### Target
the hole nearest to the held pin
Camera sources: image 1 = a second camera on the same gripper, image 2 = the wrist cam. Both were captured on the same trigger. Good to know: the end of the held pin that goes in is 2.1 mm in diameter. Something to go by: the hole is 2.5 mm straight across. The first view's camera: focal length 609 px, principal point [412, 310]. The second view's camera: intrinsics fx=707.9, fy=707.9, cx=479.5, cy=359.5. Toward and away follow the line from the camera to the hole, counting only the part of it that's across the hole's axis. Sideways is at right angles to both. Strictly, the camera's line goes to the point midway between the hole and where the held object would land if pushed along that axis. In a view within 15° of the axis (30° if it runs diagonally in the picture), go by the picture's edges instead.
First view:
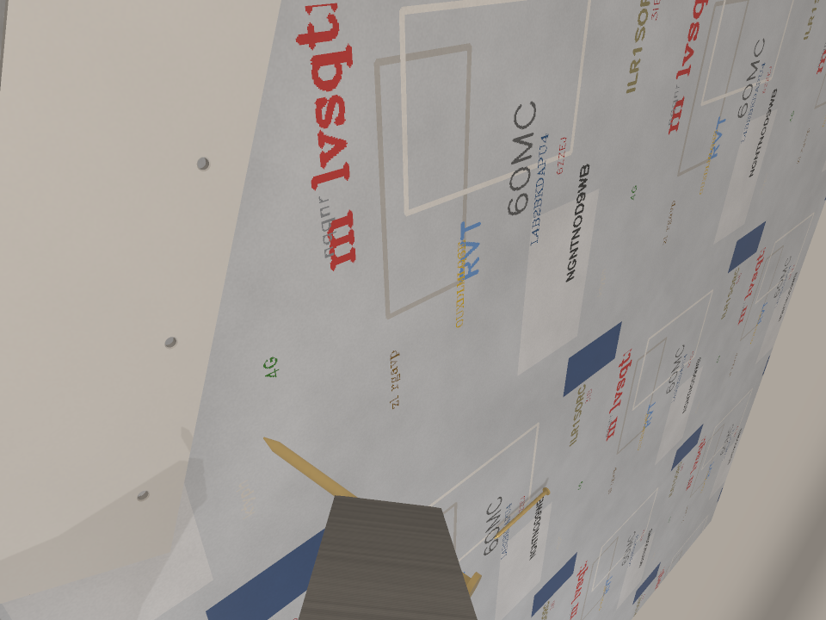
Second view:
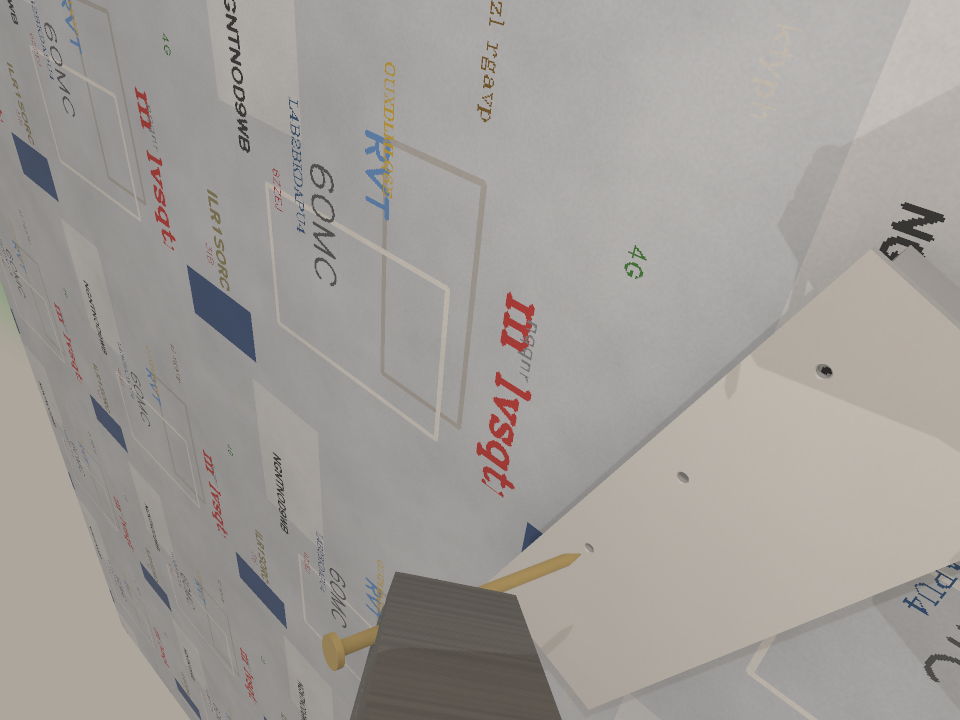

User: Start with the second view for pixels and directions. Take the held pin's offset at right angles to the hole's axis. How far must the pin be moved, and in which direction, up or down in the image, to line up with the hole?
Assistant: 2.8 mm down
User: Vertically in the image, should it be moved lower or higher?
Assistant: Lower
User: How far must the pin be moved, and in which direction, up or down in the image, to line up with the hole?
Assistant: 2.8 mm down
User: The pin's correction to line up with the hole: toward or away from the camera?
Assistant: Away
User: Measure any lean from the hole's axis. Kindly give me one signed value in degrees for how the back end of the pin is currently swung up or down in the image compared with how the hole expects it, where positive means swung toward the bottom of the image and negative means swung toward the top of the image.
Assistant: -15.6°
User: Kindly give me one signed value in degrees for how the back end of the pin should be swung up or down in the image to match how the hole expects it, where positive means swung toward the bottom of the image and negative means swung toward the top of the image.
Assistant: +15.6°
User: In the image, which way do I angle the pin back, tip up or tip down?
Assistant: Tip up
